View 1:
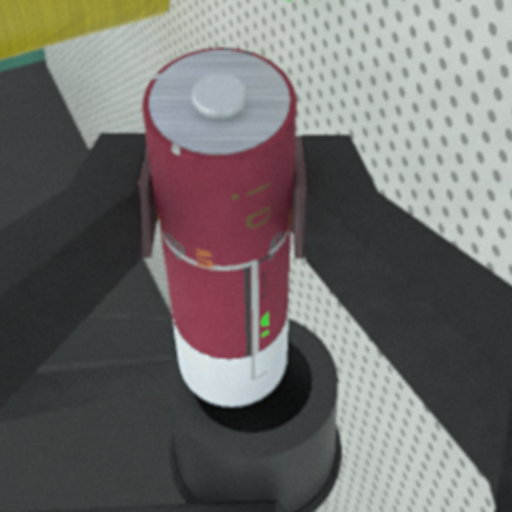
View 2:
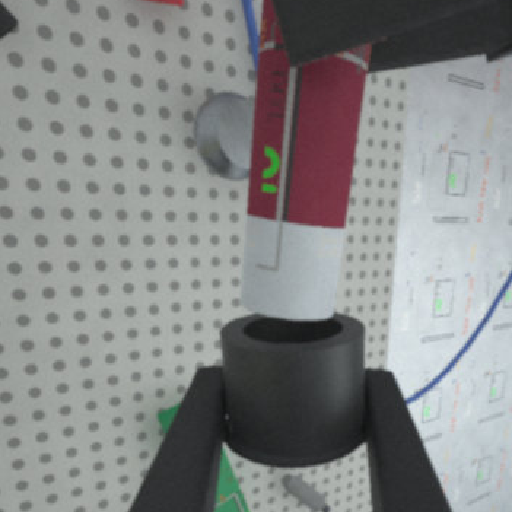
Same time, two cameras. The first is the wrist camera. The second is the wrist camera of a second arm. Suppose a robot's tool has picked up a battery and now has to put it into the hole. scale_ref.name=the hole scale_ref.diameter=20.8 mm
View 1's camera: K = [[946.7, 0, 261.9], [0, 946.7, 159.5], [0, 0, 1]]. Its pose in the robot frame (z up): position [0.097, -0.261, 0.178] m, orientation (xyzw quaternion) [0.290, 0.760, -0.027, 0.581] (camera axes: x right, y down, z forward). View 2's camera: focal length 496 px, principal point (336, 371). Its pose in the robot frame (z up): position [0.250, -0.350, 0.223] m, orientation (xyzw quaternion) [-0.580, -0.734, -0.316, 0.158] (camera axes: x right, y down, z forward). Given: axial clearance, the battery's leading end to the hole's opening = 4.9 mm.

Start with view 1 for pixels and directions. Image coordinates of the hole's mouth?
(252, 379)
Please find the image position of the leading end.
(232, 356)
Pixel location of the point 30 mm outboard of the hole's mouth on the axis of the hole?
(247, 265)
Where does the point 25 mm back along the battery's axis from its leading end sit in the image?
(228, 279)
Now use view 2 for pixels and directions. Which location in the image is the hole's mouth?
(293, 327)
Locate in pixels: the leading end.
(286, 309)
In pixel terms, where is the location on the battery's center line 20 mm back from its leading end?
(298, 202)
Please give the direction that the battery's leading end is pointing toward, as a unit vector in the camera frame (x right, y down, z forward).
[-0.14, 0.93, 0.33]
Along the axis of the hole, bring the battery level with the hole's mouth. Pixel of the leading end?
(287, 332)
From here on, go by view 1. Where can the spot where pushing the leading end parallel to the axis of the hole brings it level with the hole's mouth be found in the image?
(234, 373)
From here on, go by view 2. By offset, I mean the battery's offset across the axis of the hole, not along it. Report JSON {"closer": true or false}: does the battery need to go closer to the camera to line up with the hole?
{"closer": false}
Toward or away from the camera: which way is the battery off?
Toward the camera
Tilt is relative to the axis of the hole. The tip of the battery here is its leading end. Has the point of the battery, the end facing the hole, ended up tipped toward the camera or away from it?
Toward the camera
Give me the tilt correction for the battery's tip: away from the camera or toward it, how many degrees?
Away from the camera, 1.8°
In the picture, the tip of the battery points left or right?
left
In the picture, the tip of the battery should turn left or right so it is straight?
right
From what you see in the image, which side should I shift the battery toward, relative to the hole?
The right
